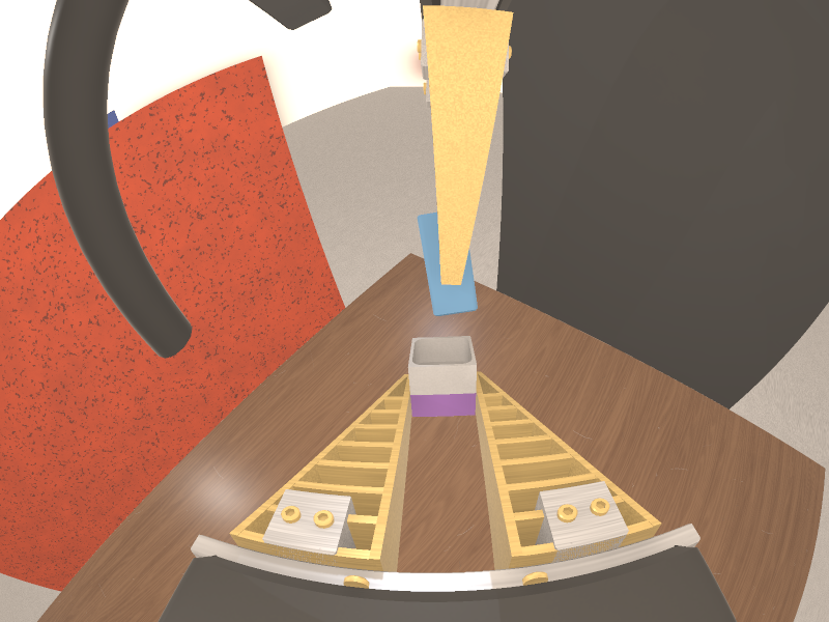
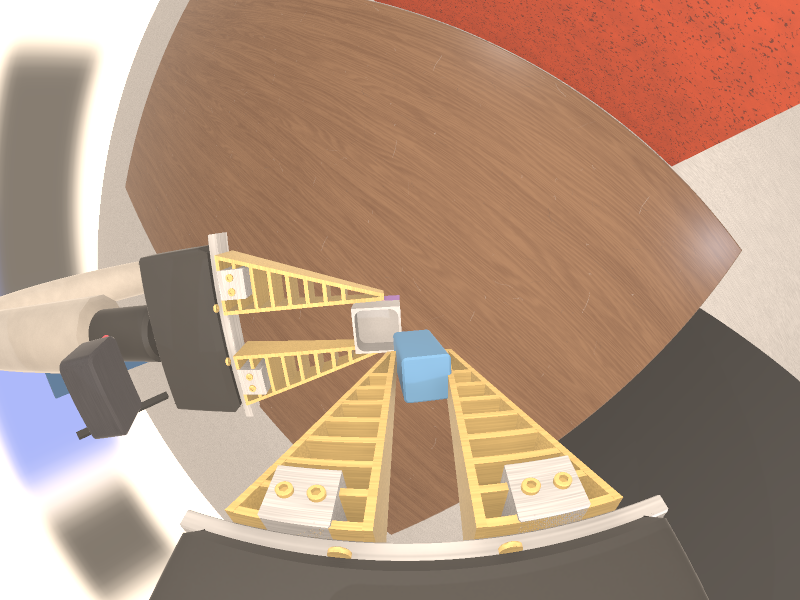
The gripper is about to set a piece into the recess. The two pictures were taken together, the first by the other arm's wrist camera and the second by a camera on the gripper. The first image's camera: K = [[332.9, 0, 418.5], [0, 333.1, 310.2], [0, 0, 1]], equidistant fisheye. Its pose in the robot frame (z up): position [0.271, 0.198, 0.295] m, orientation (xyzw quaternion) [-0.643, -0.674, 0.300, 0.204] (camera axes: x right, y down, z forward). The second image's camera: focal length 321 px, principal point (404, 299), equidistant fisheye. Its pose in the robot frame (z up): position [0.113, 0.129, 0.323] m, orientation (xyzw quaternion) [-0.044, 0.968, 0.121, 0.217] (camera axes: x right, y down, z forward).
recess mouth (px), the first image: (441, 350)
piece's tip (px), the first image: (455, 308)
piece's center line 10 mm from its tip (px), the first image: (451, 286)
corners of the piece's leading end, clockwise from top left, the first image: (436, 306), (472, 300), (476, 310), (435, 316)
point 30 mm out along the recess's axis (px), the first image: (439, 278)
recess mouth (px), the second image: (377, 330)
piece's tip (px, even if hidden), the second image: (412, 348)
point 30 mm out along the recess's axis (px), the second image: (374, 354)
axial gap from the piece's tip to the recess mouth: 11 mm
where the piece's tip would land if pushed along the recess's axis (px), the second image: (411, 340)
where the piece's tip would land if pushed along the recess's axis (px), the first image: (455, 331)
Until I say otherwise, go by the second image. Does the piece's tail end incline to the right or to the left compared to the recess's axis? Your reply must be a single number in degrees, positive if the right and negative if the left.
4
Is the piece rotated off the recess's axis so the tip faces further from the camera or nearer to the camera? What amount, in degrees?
7° further
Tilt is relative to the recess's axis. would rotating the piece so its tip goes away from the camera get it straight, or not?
no
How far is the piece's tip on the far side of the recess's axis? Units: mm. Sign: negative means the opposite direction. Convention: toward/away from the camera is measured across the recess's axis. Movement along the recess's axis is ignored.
6
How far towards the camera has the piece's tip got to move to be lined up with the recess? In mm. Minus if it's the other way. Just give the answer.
6
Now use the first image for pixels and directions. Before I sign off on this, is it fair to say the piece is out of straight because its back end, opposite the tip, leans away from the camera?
Yes
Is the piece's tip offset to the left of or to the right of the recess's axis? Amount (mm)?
6 mm right
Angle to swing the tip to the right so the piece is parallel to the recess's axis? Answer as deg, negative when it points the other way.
-7
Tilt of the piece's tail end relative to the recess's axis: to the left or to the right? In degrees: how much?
7° left
